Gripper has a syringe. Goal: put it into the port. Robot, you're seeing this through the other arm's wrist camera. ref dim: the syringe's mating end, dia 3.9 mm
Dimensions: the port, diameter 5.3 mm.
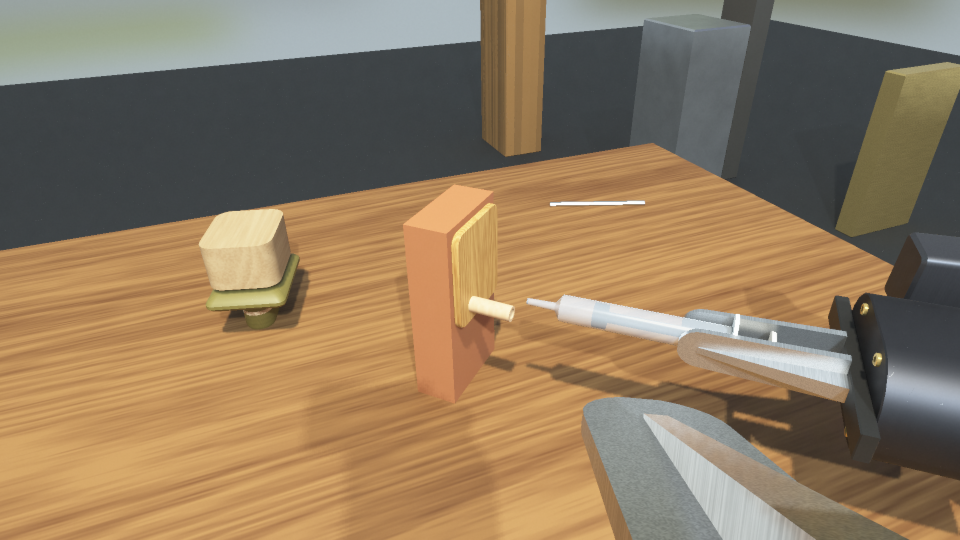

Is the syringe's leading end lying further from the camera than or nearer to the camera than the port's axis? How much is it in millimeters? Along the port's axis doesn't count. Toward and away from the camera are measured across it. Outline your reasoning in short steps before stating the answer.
Leading end at (527, 301), port at (511, 313)
Gap along the axis ≈ 7.4 mm
Pushed straight in, it lands at (513, 297)
Its miss has a component of 2.7 px nearer to the camera
Scale that way ≈ 0.66 px/mm
Offset = 2.7 / 0.66 = 4.1 mm
So: nearer, 4.1 mm
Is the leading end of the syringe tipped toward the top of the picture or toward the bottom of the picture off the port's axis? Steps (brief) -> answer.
Leading end at (527, 301)
50 mm back along its center line: (634, 322)
If it were straight, that would be at (633, 327)
The difference has a component of 4.9 px toward the top of the picture
At about 2.26 px/mm, that's 4.9 / 2.26 = 2.2 mm
Its tail end leans asin(2.2 / 50) = 3° that way, so its leading end points toward the bottom of the picture
So: down
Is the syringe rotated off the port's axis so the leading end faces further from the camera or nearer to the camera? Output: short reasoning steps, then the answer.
If it were straight, the syringe would be seen about 73° from end-on
It's seen about 76° from end-on
Its tail end leans 76 - 73 = 3° further from the camera, so its leading end points nearer to the camera
So: nearer
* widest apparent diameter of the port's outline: 11 px
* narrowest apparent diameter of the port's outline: 3 px
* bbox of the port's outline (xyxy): [509, 308, 514, 319]
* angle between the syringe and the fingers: 0°
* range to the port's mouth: 29.4 cm
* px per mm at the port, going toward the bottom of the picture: 2.1
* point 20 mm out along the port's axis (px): (551, 324)
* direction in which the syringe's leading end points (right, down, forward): [-0.93, -0.17, 0.32]
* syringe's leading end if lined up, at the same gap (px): (526, 317)
